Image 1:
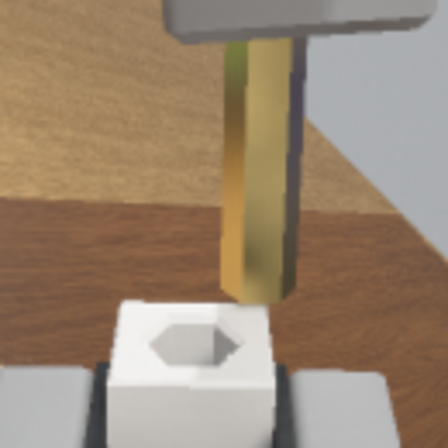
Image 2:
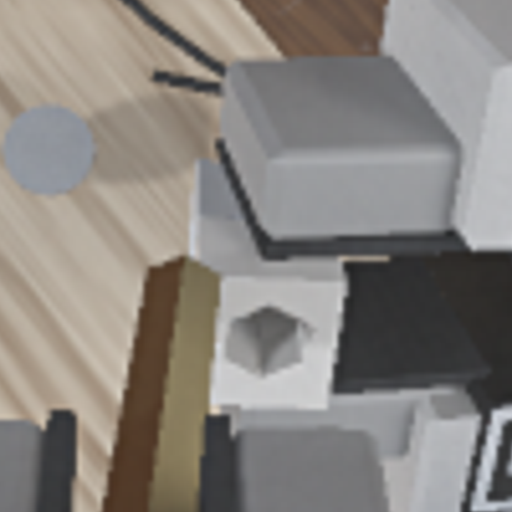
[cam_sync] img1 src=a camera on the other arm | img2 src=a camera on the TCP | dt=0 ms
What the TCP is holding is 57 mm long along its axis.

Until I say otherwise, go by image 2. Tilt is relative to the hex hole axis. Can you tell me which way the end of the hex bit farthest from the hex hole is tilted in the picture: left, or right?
Left
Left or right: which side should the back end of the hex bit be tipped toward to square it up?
Right
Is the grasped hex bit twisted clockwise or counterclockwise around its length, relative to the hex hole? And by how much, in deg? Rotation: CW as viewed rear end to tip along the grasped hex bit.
counterclockwise, 1°
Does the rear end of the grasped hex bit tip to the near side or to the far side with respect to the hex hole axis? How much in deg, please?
0°
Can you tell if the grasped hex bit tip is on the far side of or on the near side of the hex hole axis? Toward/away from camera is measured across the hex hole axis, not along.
near side
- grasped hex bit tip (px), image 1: x=258, y=292
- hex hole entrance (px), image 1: x=192, y=339
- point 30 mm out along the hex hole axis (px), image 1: x=200, y=54
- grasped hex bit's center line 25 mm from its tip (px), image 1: x=265, y=72
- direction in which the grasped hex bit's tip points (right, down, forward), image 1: [-0.02, 0.95, 0.31]
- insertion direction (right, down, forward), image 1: [-0.04, 0.92, 0.39]
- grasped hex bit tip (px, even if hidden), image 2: x=183, y=286
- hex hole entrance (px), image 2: x=265, y=346
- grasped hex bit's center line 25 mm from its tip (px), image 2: x=158, y=467
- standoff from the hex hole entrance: 0.4 mm
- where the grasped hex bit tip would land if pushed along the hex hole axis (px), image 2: x=183, y=283
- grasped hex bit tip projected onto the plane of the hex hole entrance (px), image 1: x=257, y=295
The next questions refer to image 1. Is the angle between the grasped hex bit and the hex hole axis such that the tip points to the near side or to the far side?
near side
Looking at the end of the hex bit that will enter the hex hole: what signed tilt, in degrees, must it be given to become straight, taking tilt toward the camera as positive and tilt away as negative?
-5°
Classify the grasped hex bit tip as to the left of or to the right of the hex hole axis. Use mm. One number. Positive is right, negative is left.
+6.8
